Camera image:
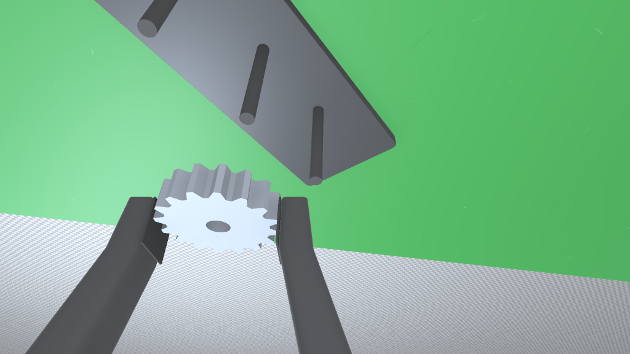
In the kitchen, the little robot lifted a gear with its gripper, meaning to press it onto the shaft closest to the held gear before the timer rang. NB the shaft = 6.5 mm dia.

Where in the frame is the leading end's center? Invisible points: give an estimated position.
(223, 199)
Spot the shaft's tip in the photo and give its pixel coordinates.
(247, 118)
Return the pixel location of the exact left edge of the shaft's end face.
(239, 116)
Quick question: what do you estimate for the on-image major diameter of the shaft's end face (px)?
16 px
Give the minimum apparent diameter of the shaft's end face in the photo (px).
12 px
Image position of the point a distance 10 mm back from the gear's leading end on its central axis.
(218, 225)
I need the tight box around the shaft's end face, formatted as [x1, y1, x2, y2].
[239, 112, 254, 124]
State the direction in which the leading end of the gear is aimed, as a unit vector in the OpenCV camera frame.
[0.02, -0.81, 0.59]
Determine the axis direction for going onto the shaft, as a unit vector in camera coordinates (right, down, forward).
[0.02, -0.75, 0.66]
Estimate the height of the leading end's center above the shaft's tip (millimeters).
45.4 mm
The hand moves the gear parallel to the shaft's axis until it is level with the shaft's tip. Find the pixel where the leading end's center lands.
(244, 114)
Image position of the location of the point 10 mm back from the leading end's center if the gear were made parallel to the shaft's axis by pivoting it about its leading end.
(217, 224)
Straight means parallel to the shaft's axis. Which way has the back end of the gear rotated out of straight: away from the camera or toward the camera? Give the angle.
Away from the camera, 4.7°
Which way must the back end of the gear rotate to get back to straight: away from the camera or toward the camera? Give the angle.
Toward the camera, 4.7°
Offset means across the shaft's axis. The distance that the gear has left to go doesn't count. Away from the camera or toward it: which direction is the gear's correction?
Away from the camera.
